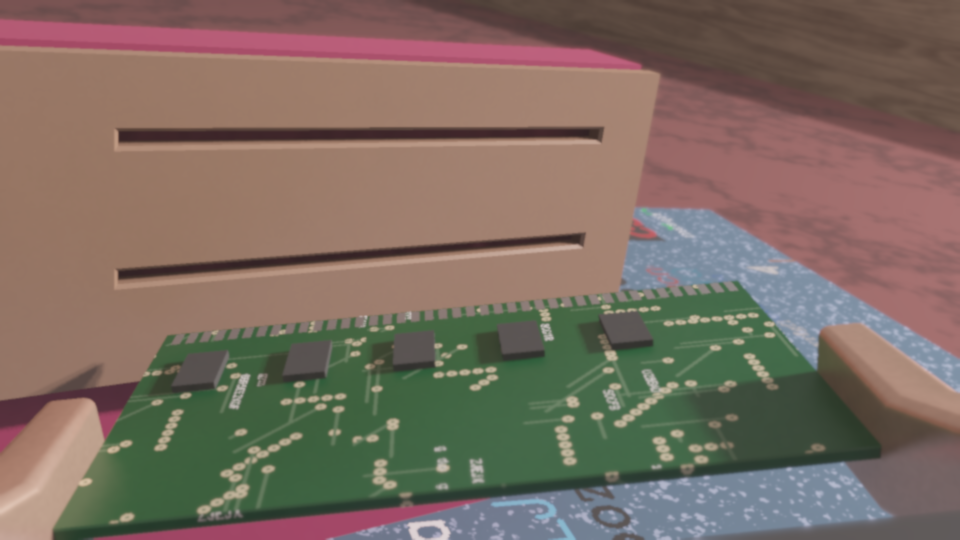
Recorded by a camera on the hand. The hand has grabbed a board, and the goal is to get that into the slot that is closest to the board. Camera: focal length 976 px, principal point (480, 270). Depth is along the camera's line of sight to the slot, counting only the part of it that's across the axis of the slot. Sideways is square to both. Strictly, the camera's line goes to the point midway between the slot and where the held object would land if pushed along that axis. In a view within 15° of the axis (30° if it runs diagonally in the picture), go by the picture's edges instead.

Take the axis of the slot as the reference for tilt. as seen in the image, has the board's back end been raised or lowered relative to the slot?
it's been lowered.
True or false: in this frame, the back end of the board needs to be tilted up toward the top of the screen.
True
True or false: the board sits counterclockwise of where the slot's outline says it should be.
True.
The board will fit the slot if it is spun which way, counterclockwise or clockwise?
clockwise
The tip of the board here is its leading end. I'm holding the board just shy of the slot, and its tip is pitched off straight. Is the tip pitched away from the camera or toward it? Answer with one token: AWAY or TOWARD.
AWAY
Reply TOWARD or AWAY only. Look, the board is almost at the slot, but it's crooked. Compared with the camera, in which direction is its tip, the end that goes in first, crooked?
AWAY
